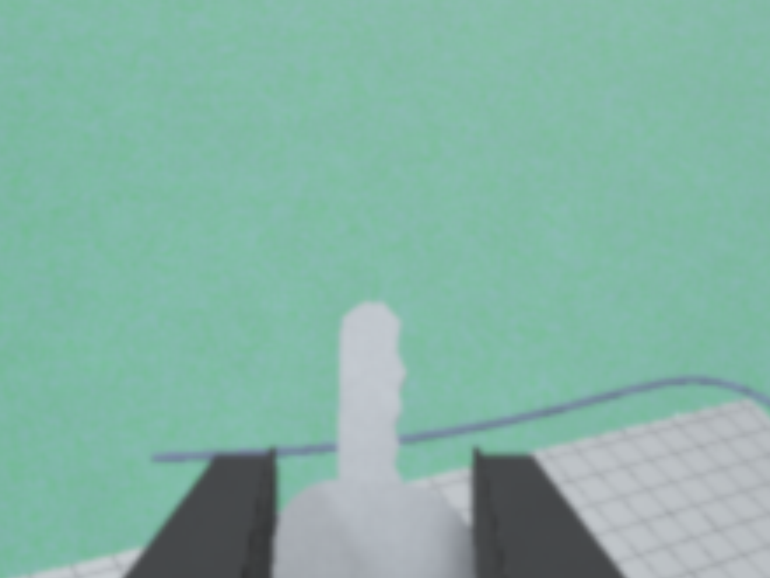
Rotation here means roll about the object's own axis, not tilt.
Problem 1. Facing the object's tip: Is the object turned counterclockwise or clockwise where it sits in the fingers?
Counterclockwise
